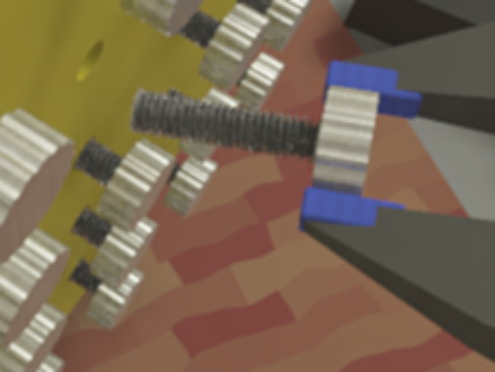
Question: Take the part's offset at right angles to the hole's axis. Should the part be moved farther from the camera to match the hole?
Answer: Yes

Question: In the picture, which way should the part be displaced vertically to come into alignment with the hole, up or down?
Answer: Up

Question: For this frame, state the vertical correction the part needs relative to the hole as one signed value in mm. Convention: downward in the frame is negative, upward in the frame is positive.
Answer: +3.6 mm

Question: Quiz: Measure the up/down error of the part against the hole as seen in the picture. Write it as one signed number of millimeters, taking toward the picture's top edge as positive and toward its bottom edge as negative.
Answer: -3.6 mm

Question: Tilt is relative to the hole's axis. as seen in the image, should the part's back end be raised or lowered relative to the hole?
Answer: it should be lowered.

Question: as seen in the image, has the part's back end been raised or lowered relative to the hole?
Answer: it's been raised.

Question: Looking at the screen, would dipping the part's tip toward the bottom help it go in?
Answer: No
